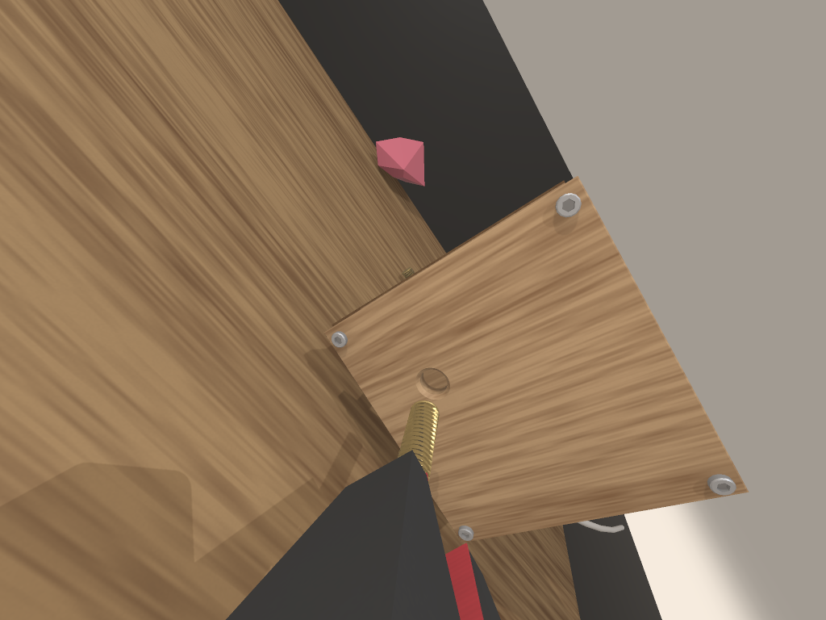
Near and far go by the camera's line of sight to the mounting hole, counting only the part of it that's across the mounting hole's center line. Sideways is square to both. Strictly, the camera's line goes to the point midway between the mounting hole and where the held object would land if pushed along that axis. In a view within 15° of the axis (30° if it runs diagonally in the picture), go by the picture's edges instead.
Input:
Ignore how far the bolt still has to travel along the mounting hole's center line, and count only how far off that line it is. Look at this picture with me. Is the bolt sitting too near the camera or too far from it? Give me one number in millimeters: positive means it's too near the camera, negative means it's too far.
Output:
-3 mm
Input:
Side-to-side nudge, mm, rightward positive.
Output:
-2 mm
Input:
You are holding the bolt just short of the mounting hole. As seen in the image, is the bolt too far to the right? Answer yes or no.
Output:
Yes
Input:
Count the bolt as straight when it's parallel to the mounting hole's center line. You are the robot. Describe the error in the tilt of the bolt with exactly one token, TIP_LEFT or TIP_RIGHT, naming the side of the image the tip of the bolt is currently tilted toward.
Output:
TIP_LEFT
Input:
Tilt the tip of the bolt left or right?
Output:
Right
